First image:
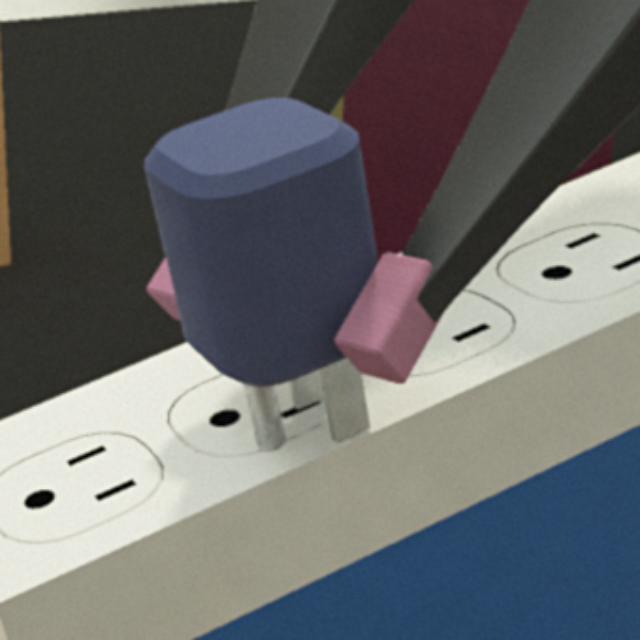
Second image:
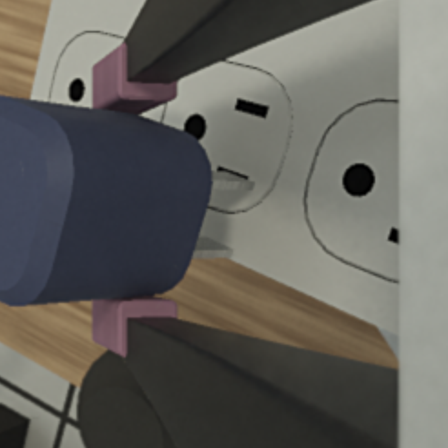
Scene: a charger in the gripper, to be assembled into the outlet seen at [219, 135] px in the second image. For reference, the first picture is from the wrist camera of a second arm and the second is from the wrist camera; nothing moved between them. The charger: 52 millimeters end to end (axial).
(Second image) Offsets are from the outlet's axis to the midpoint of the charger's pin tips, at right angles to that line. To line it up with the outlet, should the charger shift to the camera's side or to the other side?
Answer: the camera's side
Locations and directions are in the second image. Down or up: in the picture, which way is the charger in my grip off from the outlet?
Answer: down
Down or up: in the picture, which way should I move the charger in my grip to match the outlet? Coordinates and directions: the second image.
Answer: up
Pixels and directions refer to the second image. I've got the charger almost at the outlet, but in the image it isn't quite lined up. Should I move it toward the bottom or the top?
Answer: top
